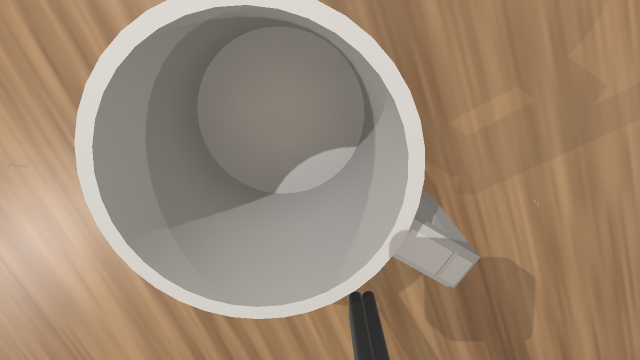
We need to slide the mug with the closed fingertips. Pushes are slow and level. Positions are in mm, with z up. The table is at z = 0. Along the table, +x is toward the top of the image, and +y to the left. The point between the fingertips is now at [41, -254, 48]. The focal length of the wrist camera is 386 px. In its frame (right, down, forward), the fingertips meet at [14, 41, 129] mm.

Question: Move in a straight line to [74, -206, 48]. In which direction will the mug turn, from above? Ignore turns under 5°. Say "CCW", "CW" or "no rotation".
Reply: CW
